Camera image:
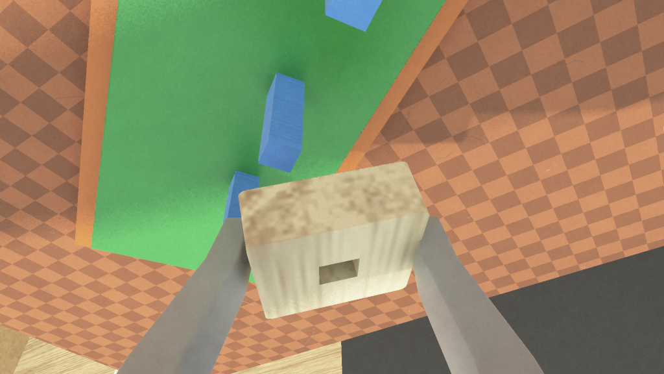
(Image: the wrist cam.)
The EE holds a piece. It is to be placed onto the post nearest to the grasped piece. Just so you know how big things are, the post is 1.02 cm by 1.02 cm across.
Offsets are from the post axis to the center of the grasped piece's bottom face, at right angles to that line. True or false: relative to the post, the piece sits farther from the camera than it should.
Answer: True
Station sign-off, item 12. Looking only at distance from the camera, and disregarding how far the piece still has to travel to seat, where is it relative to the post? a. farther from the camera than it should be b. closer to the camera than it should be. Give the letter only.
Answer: a
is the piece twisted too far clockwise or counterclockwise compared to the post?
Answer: counterclockwise
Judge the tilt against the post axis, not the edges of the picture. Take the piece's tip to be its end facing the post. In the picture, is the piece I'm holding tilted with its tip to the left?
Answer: Yes
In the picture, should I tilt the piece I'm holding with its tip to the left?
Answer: No
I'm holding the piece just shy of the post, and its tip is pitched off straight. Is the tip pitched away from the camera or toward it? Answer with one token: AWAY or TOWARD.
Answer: TOWARD
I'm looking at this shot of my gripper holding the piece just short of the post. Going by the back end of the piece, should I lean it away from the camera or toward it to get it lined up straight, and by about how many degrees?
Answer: Toward the camera, 6°
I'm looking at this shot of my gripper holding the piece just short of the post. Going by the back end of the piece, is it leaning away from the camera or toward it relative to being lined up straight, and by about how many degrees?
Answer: Away from the camera, 6°
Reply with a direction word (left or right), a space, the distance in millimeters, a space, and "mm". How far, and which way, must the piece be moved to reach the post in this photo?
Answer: left 14 mm
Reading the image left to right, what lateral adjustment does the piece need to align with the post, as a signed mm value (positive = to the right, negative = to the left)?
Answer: -14 mm
